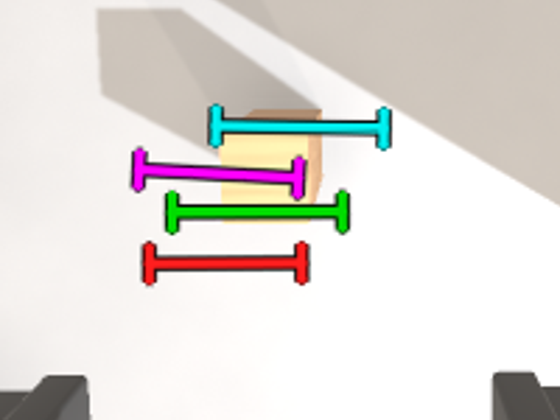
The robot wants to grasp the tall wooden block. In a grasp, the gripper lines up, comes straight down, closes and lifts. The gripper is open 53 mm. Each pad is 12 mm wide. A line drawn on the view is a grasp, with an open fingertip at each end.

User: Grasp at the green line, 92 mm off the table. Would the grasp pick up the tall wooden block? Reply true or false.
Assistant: true
